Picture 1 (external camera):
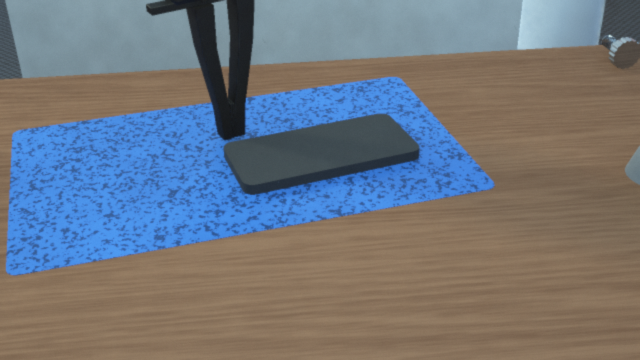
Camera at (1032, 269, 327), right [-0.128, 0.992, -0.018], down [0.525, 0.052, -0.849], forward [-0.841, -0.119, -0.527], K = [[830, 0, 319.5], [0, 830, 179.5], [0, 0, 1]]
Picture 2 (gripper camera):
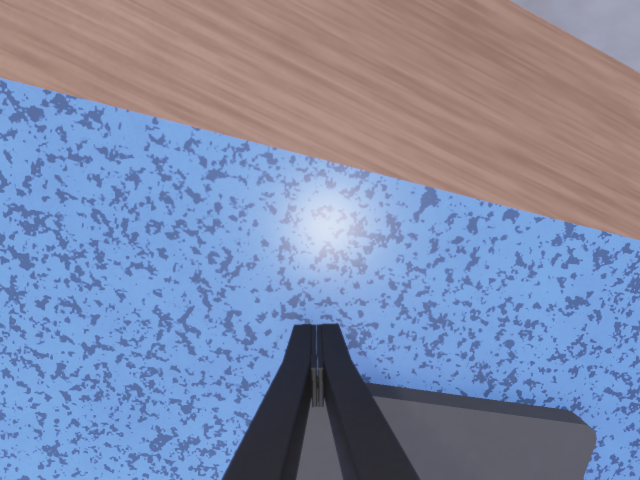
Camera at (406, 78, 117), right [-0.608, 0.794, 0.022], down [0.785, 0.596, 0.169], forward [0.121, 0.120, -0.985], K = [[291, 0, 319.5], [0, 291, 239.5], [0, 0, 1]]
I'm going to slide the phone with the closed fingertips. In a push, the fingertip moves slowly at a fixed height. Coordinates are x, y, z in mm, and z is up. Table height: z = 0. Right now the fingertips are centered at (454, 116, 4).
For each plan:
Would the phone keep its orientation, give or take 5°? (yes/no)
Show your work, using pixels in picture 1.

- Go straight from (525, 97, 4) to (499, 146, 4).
Center of mass: (321, 151)
Path: (185, 179) to (257, 164)
The line of the push goes through the center of mass.
That leaves almost no lever to turn it.
Answer: yes
